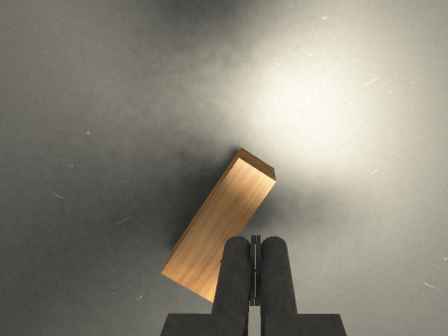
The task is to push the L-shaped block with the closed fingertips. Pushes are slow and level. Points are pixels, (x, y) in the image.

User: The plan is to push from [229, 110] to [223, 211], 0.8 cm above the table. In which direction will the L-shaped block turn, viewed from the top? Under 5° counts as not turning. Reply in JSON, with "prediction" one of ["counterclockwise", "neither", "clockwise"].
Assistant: {"prediction": "clockwise"}
